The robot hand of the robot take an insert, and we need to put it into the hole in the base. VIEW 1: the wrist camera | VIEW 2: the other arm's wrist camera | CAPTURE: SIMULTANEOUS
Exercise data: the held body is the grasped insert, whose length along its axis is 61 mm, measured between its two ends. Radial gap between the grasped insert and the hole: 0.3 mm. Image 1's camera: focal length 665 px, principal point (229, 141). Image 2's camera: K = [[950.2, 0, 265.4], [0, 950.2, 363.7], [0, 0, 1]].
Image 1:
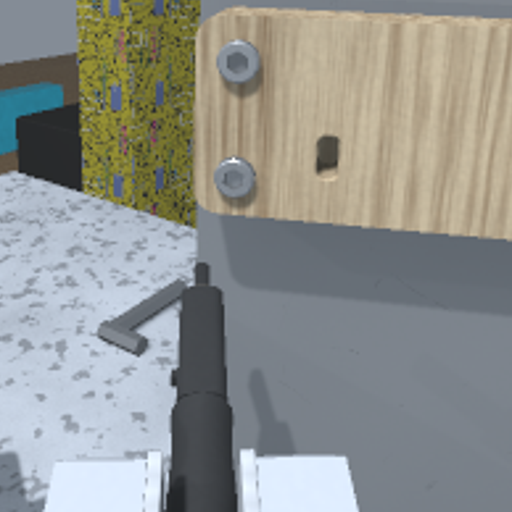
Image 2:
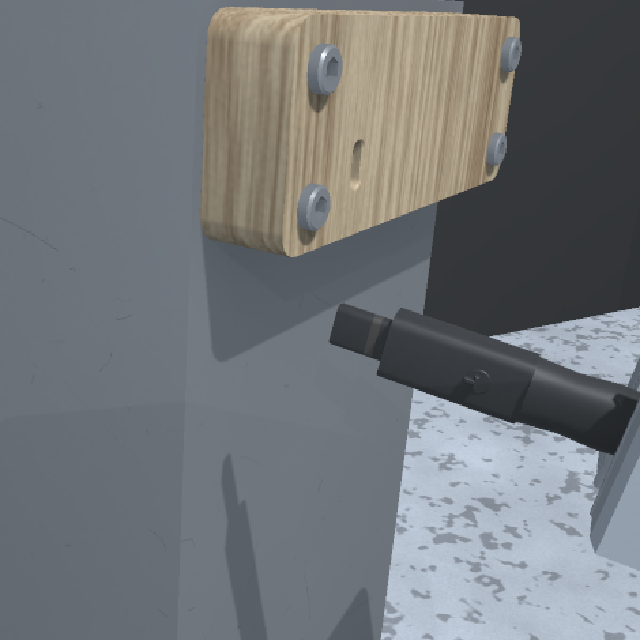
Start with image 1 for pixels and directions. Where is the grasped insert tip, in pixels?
(202, 277)
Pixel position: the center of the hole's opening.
(327, 158)
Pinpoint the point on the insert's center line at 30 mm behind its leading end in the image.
(201, 497)
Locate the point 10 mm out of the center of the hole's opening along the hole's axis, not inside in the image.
(326, 185)
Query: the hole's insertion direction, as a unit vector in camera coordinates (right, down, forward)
[0.16, -0.28, 0.95]
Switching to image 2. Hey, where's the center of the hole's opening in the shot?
(357, 165)
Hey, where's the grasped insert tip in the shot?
(335, 322)
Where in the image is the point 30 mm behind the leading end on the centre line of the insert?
(601, 414)
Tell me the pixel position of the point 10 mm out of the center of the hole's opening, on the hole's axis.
(433, 177)
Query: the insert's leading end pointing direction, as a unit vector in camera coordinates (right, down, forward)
[-0.91, -0.33, 0.24]
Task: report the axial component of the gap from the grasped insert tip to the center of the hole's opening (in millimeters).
6.2 mm
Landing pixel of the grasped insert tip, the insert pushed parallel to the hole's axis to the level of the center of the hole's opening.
(288, 310)
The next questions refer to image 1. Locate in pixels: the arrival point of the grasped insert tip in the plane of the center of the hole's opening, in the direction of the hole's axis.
(211, 255)
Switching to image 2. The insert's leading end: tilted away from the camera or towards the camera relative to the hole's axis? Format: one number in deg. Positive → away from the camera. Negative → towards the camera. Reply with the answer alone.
-14
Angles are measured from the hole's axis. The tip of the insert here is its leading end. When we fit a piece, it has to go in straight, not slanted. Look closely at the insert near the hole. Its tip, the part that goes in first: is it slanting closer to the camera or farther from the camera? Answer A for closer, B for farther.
A
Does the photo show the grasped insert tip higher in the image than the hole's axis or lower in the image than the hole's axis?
lower
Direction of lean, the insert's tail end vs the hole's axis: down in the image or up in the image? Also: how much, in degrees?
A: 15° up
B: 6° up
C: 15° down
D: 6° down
D
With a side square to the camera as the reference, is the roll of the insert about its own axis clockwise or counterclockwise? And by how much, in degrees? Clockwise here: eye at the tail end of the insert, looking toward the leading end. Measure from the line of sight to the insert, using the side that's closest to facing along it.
counterclockwise, 23°
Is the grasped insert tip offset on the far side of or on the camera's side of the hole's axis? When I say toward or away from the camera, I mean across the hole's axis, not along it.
camera's side
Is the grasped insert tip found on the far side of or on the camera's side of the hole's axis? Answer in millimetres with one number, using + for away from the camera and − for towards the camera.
-9.9
